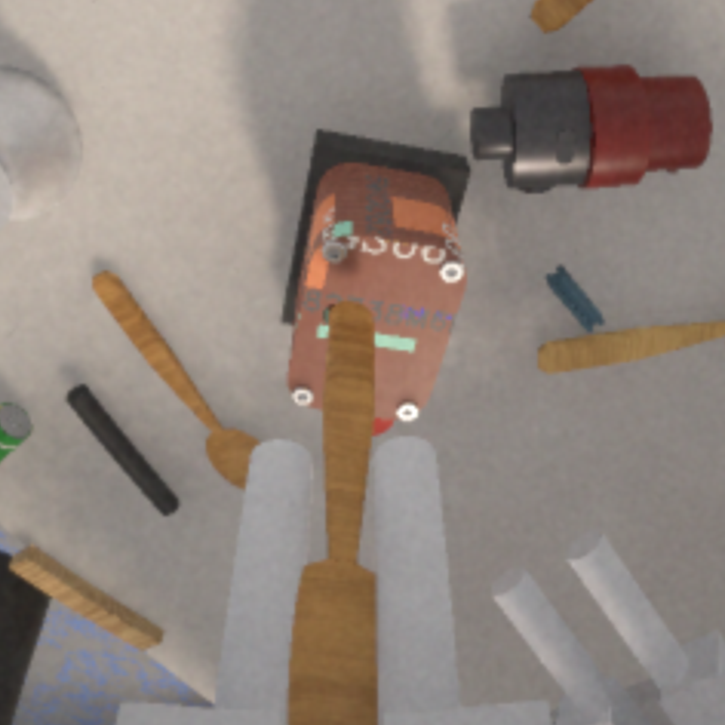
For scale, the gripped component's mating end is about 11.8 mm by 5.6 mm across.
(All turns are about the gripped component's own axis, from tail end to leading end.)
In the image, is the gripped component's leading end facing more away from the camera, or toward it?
Away
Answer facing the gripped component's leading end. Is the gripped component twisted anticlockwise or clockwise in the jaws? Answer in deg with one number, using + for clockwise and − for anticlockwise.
-16.0
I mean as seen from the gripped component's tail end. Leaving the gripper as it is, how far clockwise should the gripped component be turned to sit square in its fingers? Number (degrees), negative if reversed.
-16.0
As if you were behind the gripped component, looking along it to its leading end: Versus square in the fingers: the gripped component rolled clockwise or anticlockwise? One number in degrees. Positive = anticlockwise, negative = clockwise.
-16.0
